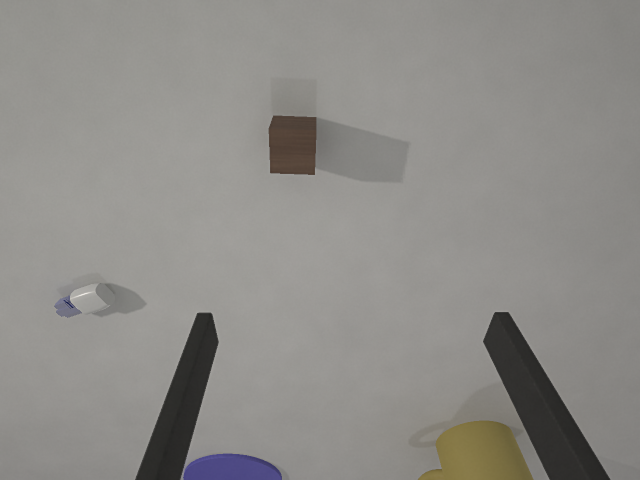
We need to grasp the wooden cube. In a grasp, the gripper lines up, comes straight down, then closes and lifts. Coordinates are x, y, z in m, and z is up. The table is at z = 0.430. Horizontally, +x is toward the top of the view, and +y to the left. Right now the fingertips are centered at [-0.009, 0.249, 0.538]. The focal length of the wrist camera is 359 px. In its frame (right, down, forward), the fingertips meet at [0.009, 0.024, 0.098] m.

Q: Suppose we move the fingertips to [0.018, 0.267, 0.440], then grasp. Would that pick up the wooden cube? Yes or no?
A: Yes

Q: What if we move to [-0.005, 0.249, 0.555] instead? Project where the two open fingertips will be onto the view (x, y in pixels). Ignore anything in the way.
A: [196, 370] and [520, 368]

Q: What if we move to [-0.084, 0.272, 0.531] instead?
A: [193, 441] and [374, 440]

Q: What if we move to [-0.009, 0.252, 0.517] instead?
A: [220, 275] and [449, 275]

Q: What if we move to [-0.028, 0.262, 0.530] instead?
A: [189, 348] and [420, 347]

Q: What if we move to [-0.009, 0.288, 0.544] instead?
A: [56, 345] and [343, 344]

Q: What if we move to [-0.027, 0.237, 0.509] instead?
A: [275, 300] and [474, 299]
